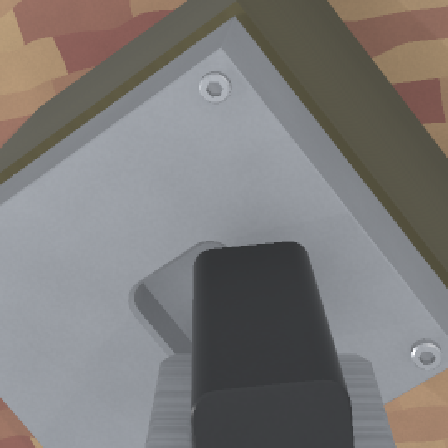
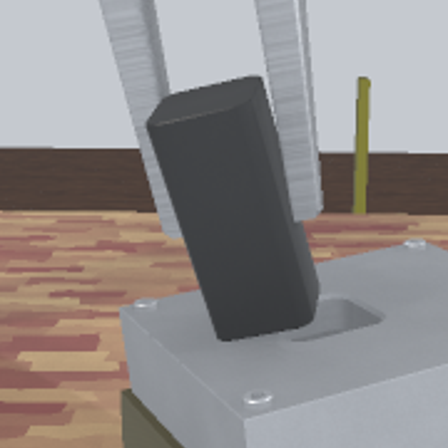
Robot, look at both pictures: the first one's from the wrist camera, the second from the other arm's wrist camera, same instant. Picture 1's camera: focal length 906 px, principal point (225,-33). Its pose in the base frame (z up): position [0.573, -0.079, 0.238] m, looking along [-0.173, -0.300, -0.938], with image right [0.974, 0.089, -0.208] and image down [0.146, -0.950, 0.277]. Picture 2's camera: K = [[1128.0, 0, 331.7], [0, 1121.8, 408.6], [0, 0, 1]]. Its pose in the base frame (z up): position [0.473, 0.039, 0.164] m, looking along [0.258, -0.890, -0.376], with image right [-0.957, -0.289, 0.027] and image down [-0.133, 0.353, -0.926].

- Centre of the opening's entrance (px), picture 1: (205,311)
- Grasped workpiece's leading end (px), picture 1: (254,300)
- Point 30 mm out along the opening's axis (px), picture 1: (180,413)
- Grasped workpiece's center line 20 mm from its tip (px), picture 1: (261,351)
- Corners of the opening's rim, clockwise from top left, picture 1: (124,296), (215,237), (287,327), (195,383)
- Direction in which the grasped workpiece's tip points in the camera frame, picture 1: [-0.03, -0.09, 1.00]
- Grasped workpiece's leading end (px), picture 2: (269,312)
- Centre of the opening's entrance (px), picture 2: (319,315)
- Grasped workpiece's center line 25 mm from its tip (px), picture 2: (239,213)
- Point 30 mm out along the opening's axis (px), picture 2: (309,190)
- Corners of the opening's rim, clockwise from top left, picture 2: (251,312), (341,291), (389,319), (294,342)
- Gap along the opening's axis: 2.9 mm
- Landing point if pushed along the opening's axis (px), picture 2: (270,324)
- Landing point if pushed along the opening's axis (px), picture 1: (255,291)
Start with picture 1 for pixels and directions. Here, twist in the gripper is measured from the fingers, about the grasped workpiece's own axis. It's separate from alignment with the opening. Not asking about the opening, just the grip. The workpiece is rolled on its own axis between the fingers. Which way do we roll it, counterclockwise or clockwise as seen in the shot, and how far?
Clockwise, 5°
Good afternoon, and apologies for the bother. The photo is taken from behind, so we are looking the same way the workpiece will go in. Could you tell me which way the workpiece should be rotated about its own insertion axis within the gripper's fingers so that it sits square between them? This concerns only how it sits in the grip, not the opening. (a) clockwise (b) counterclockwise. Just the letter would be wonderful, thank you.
a
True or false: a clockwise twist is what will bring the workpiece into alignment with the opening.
False
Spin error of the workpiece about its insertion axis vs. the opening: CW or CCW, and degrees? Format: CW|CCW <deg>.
CW 32
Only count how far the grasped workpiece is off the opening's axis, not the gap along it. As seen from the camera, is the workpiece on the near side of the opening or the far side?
near
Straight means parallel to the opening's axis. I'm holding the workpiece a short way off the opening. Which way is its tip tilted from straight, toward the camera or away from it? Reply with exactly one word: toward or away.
away
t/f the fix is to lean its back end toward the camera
false
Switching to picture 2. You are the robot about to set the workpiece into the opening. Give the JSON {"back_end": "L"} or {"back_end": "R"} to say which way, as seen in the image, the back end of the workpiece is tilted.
{"back_end": "L"}
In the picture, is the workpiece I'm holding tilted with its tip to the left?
No
